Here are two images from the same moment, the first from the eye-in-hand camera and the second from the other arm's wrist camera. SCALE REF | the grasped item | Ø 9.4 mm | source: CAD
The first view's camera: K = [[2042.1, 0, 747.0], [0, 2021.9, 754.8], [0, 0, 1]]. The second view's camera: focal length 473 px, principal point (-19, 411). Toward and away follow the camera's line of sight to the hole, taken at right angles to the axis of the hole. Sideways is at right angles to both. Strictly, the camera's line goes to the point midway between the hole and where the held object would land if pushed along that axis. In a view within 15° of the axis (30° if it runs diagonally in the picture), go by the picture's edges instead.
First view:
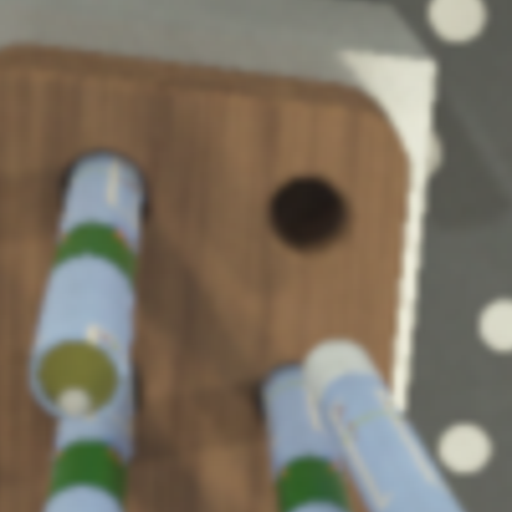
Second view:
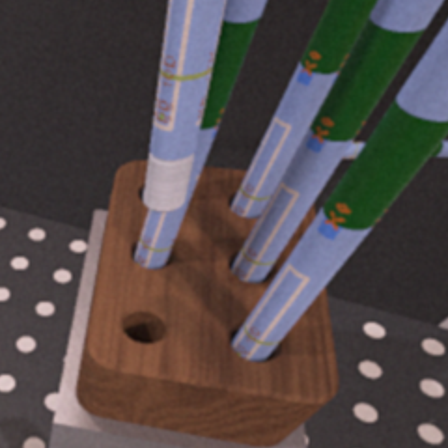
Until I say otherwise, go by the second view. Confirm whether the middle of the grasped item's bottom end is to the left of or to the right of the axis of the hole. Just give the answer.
left
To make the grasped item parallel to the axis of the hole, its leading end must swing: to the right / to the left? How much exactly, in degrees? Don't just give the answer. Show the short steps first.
Leading end at (163, 203)
30 mm back along its center line: (187, 57)
If it were straight, that would be at (210, 62)
The difference has a component of 23.4 px to the left
At about 5.5 px/mm, that's 23.4 / 5.5 = 4.3 mm
Its back end leans asin(4.3 / 30) = 8° that way, so its leading end points to the right
So: 8° left
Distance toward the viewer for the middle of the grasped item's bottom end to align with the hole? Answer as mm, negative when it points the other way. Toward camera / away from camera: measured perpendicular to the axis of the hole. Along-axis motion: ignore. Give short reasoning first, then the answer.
The second view: leading end at (163, 203), hole at (145, 325)
The first view: leading end at (336, 370), hole at (308, 217)
Let g be the gap along the axis, d the offset away from the second view's camera, and s the offset to the right in the second view
s ≈ -6.0 mm
In the second view it looks 28.2 mm out along the axis: 0.67 g + 0.74 d + 0.02 s = 28.2
In the first view it looks 20.8 mm out along the axis: 0.21 g + 0.86 d - 0.47 s = 20.8
Solving: g = 26.3 mm, d = 14.5 mm
So: 14.5
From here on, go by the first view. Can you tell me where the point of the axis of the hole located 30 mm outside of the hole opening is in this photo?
(320, 264)
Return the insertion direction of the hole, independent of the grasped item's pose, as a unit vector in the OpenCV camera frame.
[-0.24, -0.44, 0.86]
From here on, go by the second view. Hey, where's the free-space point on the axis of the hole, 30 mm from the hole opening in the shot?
(180, 235)
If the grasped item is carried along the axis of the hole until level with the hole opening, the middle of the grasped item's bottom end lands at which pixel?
(137, 282)
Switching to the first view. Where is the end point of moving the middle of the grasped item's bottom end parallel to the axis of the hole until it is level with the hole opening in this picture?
(324, 322)
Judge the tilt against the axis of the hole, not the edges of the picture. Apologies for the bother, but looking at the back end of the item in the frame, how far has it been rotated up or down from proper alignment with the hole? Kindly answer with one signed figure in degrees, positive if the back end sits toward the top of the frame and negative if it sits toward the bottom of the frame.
-5°
